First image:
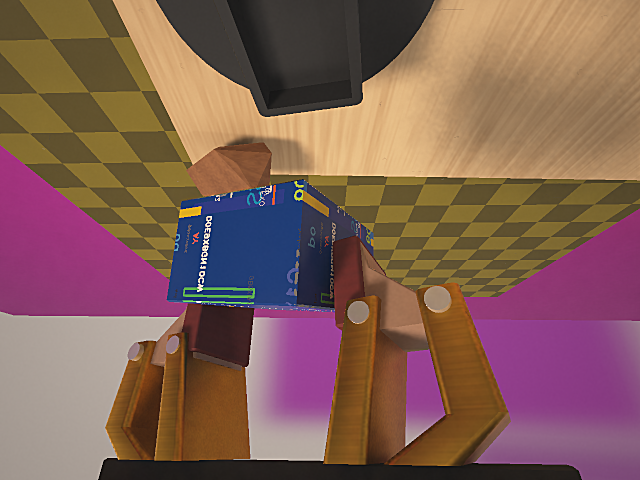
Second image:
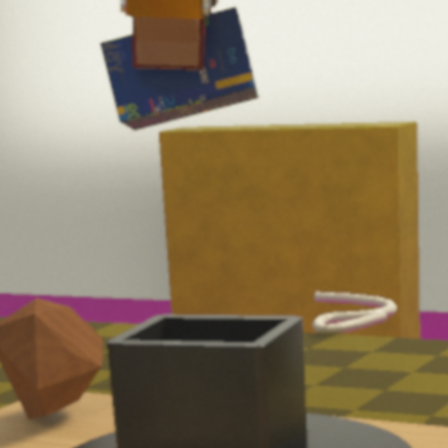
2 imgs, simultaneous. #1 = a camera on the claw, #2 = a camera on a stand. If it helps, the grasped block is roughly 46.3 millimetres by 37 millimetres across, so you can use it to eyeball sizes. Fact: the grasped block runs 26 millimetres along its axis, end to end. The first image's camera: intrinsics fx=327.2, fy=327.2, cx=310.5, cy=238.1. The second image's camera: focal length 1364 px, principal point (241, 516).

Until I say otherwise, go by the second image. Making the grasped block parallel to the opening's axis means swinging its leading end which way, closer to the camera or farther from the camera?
farther

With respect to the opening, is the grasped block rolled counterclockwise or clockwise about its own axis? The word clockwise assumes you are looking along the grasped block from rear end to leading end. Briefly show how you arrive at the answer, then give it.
Across its leading end, its midline runs from (128, 127) to (256, 93)
Matched to the opening, that would run from (133, 128) to (252, 92)
So it's rolled about 18° counterclockwise
Answer: counterclockwise

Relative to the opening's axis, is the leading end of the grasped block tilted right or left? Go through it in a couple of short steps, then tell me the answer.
Leading end at (192, 110)
10 mm back along its center line: (184, 80)
If it were straight, that would be at (190, 79)
The difference has a component of 5.3 px left
At about 2.94 px/mm, that's 5.3 / 2.94 = 1.8 mm
Its rear end leans asin(1.8 / 10) = 10° that way, so its leading end points right
Answer: right
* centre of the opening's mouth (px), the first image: (297, 53)
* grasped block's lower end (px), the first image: (288, 217)
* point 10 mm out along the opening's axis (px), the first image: (296, 70)
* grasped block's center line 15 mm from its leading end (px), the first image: (284, 268)
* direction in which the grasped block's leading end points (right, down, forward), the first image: [0.05, -0.97, 0.23]
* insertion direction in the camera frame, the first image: [0.02, -0.89, 0.45]
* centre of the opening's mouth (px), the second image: (206, 329)
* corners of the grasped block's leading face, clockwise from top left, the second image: (120, 123), (254, 88), (258, 98), (134, 131)
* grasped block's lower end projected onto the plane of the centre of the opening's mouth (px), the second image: (206, 329)
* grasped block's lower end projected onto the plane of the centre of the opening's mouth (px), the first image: (297, 54)

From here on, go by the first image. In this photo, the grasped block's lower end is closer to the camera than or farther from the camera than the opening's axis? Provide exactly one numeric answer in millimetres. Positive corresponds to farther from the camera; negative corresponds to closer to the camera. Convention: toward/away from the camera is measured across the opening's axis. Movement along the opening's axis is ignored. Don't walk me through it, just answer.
+0.2

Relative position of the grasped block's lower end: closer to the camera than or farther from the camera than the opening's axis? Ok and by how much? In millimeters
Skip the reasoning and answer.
0.2 mm farther
